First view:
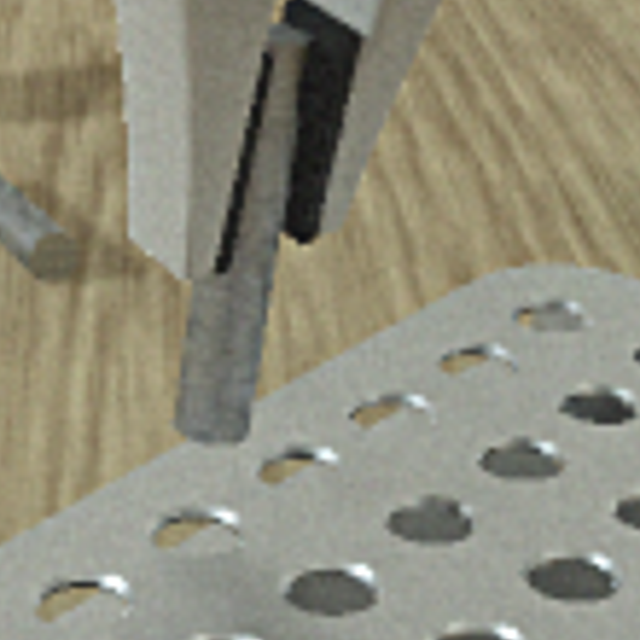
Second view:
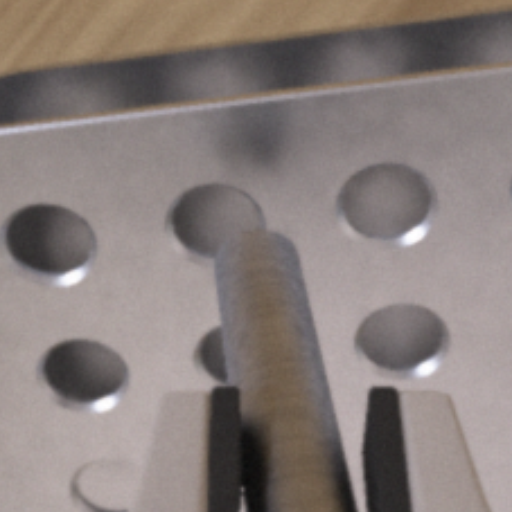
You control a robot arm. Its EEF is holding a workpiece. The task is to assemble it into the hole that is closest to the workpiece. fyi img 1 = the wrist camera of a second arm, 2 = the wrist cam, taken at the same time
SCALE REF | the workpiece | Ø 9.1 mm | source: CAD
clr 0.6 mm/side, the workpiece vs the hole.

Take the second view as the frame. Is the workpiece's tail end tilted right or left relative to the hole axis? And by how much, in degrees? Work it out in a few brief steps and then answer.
Leading end at x=256, y=263
30 mm back along its center line: x=299, y=499
If it were straight, that would be at x=253, y=484
The difference has a component of 46.5 px right
At about 12.21 px/mm, that's 46.5 / 12.21 = 3.8 mm
Its tail end leans asin(3.8 / 30) = 7° that way, so its leading end points left
Answer: right, 7°
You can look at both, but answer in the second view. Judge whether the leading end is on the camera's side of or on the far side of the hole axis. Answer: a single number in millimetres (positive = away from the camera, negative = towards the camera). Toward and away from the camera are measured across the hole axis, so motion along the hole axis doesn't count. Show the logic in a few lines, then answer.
The second view: leading end at x=256, y=263, hole at x=215, y=226
The first view: leading end at x=210, y=428, hole at x=196, y=530
Let g be the gap along the axis, d the offset away from the second view's camera, and s the offset to the right in the second view
s ≈ 4.7 mm
In the second view it looks 3.6 mm out along the axis: 0.57 g + 0.82 d - 0.03 s = 3.6
In the first view it looks 12.0 mm out along the axis: 0.86 g - 0.39 d + 0.32 s = 12.0
Solving: g = 10.9 mm, d = -3.0 mm
Answer: -3.0
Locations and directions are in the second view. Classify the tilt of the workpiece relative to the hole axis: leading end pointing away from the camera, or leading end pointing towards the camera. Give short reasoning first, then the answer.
Leading end at x=256, y=263
30 mm back along its center line: x=299, y=499
If it were straight, that would be at x=253, y=484
The difference has a component of 16.2 px away from the camera
At about 8.94 px/mm, that's 16.2 / 8.94 = 1.8 mm
Its tail end leans asin(1.8 / 30) = 3° that way, so its leading end points towards the camera
Answer: towards
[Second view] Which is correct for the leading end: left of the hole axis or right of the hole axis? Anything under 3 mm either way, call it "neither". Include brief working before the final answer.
Leading end at x=256, y=263, hole at x=215, y=226
Gap along the axis ≈ 10.8 mm
Pushed straight in, it lands at x=257, y=206
Its miss has a component of 40.9 px right
Scale that way ≈ 8.71 px/mm
Offset = 40.9 / 8.71 = 4.7 mm
Answer: right
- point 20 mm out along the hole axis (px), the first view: x=195, y=378
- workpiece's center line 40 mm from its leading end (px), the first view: x=260, y=103
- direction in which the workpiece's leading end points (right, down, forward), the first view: [-0.13, 0.86, 0.49]
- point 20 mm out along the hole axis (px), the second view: x=207, y=341
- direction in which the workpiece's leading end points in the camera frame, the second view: [-0.11, -0.48, 0.87]
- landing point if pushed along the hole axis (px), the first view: x=210, y=508
